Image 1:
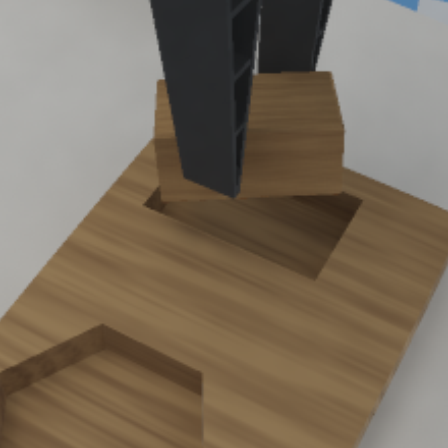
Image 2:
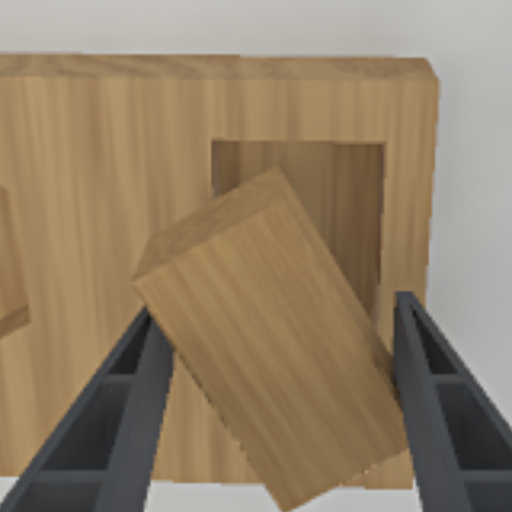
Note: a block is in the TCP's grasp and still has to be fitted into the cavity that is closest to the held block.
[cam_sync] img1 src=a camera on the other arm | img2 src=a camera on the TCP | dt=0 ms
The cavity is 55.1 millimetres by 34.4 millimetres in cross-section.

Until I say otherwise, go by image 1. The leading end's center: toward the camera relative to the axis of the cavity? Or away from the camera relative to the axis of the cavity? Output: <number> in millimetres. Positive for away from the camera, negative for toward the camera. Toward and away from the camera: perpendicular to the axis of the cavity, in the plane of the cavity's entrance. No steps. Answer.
-2.4

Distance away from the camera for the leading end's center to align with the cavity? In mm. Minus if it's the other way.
2.4

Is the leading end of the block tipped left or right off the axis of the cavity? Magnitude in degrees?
right, 5°

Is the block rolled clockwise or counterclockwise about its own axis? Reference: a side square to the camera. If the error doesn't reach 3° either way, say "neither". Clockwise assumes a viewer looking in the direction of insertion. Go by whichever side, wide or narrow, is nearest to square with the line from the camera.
neither

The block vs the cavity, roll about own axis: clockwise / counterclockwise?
counterclockwise

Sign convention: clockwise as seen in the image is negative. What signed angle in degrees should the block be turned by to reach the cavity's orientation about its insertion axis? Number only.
-30

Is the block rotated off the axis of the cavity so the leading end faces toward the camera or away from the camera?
toward

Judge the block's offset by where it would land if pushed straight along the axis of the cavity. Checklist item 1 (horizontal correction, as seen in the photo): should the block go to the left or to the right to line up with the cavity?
Right

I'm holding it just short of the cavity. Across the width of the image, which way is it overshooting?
To the left.

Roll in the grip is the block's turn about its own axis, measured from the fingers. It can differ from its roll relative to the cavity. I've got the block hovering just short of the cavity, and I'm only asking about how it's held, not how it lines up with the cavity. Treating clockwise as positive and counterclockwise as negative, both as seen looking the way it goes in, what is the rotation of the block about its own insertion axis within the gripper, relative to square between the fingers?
-30°

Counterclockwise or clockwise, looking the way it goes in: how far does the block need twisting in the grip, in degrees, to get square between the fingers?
clockwise, 30 degrees
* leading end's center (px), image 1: (249, 168)
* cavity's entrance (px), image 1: (254, 202)
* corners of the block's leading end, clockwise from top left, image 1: (167, 145), (327, 137), (337, 194), (165, 202)
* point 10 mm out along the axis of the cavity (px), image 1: (256, 178)
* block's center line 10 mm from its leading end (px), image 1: (248, 139)
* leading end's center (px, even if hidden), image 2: (278, 305)
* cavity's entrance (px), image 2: (297, 266)
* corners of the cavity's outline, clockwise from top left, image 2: (210, 139), (386, 142), (375, 380), (217, 376)
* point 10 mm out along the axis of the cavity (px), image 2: (295, 291)
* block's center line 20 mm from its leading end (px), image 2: (282, 358)
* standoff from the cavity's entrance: 16.5 mm
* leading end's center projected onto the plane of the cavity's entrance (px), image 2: (282, 262)
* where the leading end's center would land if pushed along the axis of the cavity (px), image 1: (246, 207)

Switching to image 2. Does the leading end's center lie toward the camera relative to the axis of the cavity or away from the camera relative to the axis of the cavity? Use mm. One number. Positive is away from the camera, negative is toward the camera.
-0.7

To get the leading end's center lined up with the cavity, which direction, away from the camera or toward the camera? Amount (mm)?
away, 0.7 mm
